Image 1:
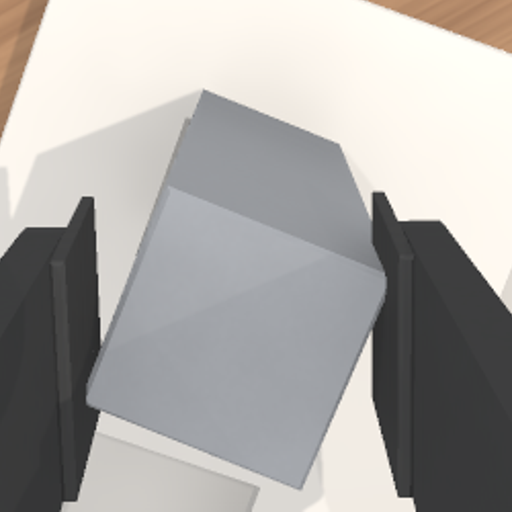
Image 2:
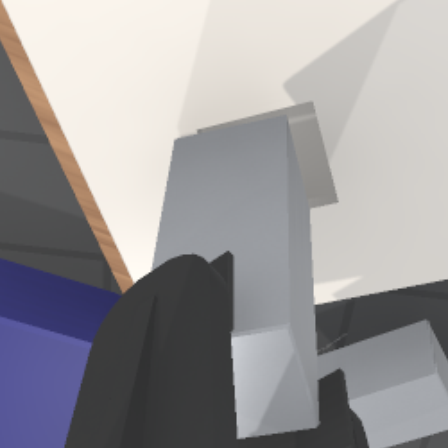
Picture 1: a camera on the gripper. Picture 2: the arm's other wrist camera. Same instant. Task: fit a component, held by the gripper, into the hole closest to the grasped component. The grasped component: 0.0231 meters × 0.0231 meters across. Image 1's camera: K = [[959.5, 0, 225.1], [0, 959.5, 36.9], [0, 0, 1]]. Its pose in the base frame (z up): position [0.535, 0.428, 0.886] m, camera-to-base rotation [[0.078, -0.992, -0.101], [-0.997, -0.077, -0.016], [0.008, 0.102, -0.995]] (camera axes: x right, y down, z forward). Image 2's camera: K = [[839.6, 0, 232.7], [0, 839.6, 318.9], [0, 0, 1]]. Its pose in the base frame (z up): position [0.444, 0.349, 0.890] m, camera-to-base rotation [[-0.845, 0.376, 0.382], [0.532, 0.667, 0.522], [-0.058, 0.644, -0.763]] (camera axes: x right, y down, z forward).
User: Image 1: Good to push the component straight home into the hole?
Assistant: No. Swing the component's rear end 2° to the right, pivoting on its tip. Roll it 2° anticlockwise, as seen from its rear end. Move the component 2.4 mm to the left and 4.8 mm away from the viewer. Then slide it straight in.

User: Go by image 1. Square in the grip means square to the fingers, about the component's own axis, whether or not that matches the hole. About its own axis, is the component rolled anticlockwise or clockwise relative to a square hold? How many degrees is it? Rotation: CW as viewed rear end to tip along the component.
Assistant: clockwise, 23°

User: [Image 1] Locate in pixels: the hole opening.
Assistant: (231, 211)

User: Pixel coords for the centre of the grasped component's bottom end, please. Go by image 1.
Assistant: (243, 182)

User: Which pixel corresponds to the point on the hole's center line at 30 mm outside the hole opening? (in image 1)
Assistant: (234, 277)

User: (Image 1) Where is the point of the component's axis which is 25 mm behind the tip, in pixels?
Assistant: (241, 228)

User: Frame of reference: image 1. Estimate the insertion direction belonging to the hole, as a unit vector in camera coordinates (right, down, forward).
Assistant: [-0.01, -0.10, 0.99]

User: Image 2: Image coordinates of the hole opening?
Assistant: (269, 167)

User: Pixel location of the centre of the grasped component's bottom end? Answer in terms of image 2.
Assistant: (244, 174)

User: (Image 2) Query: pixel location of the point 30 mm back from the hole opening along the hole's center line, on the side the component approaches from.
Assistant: (265, 251)

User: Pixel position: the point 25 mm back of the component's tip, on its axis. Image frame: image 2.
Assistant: (240, 247)

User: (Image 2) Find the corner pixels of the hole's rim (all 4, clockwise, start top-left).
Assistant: (196, 129), (312, 100), (338, 202), (230, 226)

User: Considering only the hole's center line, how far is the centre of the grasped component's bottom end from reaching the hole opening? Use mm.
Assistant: 0.7 mm

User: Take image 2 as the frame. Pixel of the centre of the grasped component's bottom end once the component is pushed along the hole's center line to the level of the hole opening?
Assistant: (244, 172)

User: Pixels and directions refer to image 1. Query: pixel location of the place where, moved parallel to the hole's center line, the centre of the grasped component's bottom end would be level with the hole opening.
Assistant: (243, 181)

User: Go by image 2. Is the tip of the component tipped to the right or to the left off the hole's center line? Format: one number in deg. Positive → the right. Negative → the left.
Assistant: -1
